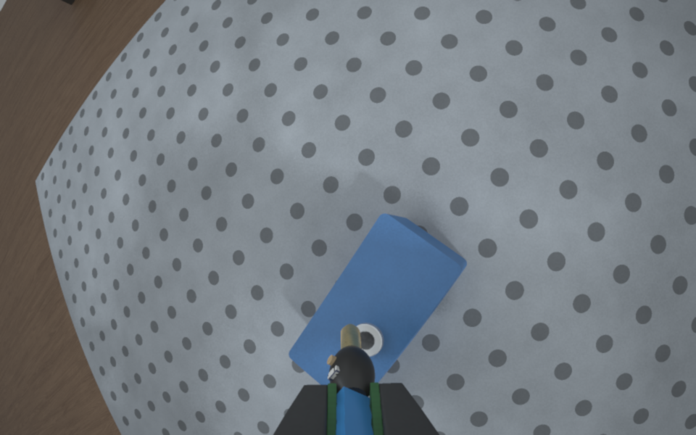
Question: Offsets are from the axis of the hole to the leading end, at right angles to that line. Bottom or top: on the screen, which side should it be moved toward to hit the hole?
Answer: bottom

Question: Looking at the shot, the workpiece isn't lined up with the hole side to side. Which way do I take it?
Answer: Right

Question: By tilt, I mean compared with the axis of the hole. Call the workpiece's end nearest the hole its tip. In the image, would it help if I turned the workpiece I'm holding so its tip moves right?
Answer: Yes

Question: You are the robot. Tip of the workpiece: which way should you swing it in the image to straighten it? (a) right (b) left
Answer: a

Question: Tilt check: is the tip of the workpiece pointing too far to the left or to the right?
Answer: left

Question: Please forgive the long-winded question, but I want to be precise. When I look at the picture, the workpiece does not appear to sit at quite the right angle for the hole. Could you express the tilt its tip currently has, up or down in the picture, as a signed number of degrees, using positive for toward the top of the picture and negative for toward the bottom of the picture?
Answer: +21°

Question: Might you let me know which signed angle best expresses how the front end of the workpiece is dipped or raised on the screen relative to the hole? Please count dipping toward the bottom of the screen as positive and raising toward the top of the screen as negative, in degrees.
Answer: -21°

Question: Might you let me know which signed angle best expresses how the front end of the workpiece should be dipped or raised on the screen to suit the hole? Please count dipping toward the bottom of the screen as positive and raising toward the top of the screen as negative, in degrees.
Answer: +21°
